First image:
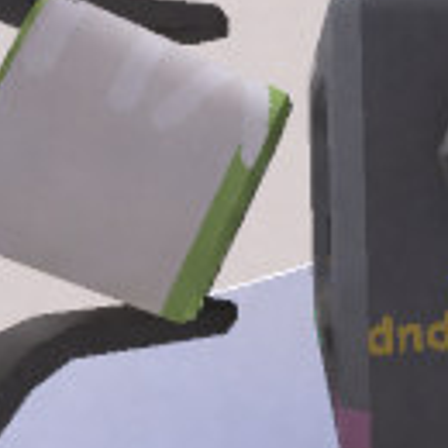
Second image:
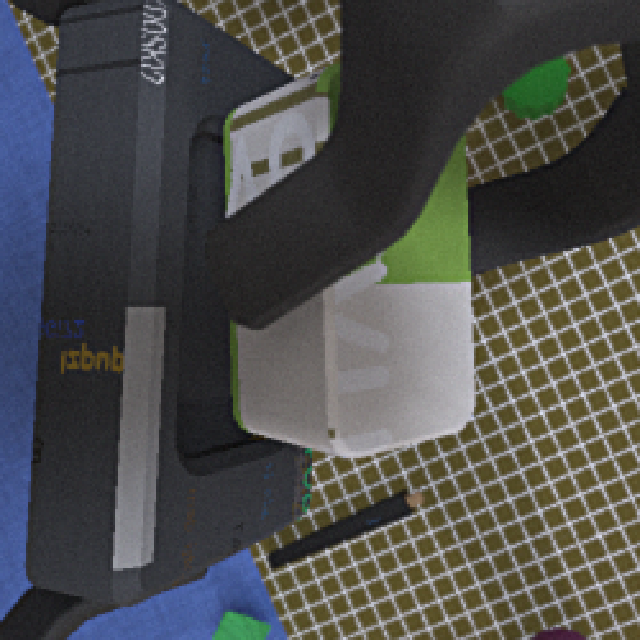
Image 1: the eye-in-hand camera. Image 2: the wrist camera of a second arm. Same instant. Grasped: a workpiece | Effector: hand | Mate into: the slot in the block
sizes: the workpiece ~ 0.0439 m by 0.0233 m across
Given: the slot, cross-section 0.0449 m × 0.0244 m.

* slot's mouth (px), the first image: (319, 207)
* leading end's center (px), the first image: (245, 213)
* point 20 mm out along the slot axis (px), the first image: (139, 213)
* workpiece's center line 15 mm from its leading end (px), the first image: (113, 158)
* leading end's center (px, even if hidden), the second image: (301, 269)
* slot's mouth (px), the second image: (250, 295)
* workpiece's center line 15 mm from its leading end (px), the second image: (366, 263)
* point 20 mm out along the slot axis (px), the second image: (373, 297)
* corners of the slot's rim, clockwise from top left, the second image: (201, 121), (300, 164), (290, 437), (184, 466)
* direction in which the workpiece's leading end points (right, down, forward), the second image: [-0.70, 0.03, 0.71]
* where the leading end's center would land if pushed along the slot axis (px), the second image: (252, 269)
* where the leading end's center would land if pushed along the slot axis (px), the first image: (320, 210)
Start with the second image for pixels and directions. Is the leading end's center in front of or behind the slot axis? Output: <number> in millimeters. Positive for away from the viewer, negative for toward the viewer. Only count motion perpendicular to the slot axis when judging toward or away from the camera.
+0.4
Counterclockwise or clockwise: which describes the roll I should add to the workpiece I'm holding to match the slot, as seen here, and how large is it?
Clockwise, 5°.
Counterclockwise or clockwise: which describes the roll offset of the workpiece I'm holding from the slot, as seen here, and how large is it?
Counterclockwise, 5°.
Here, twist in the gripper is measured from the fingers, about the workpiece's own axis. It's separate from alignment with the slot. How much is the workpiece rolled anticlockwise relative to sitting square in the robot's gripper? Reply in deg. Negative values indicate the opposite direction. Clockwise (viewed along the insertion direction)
+4
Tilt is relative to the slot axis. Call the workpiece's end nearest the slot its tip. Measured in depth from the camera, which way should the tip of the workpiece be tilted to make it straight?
Toward the camera
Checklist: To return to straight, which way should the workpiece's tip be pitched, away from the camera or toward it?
The tip should be pitched 25° toward the camera.
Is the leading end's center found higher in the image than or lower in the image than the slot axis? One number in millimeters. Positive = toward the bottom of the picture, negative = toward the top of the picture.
-3.9
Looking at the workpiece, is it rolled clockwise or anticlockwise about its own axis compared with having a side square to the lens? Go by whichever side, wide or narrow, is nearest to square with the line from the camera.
clockwise
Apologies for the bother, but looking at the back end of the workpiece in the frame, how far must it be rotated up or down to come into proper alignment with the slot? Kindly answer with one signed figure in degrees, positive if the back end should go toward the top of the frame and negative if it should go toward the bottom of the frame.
-2°
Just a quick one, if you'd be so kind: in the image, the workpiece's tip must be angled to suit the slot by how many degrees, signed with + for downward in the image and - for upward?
-2°
